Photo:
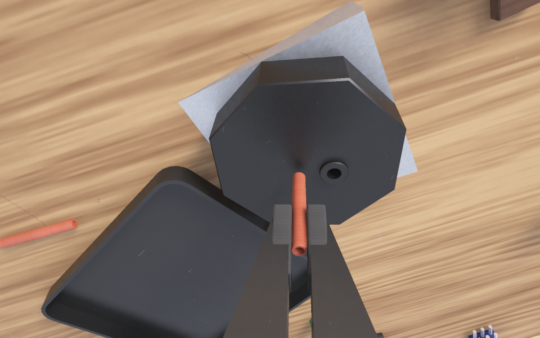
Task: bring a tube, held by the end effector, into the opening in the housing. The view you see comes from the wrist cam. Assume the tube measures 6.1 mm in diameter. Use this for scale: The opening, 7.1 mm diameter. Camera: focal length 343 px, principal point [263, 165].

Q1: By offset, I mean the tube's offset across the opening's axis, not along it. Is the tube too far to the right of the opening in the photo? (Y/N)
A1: N
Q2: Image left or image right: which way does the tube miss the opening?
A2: Image left
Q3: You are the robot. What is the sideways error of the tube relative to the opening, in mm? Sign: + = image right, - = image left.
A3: -17.1 mm
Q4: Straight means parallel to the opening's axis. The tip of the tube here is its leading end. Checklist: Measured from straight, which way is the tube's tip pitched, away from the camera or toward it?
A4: The tip is pitched 6.1° away from the camera.
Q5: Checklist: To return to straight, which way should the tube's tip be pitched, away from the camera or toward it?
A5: The tip should be pitched 6.1° toward the camera.
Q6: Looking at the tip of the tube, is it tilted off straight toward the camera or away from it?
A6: Away
